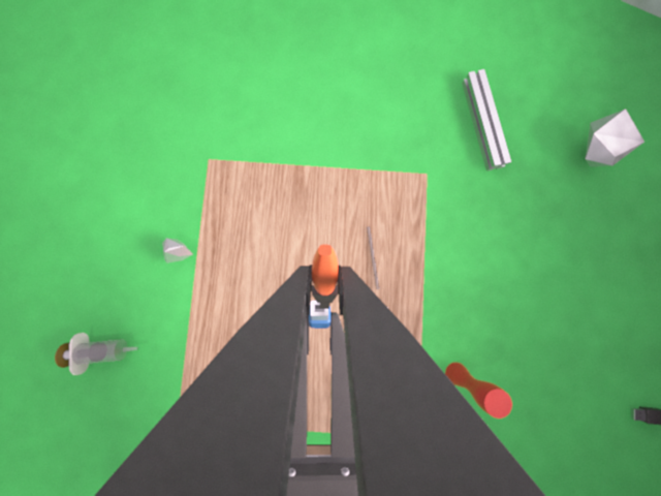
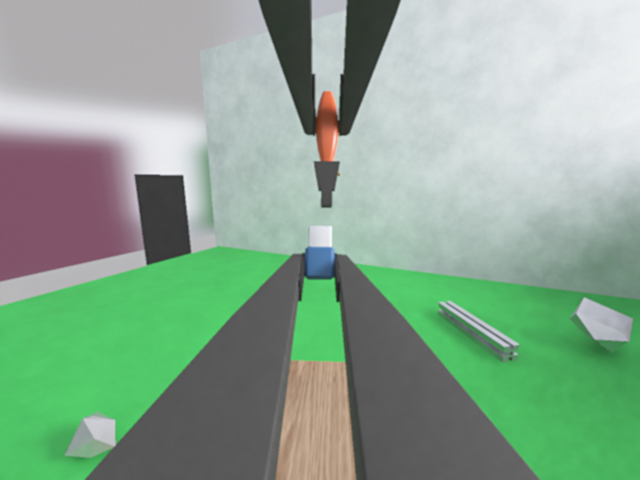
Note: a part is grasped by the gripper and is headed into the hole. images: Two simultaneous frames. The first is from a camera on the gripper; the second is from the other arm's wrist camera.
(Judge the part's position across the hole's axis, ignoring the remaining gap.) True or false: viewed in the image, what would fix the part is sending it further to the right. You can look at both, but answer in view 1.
False
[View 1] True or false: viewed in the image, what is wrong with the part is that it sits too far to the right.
True
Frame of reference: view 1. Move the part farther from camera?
Yes
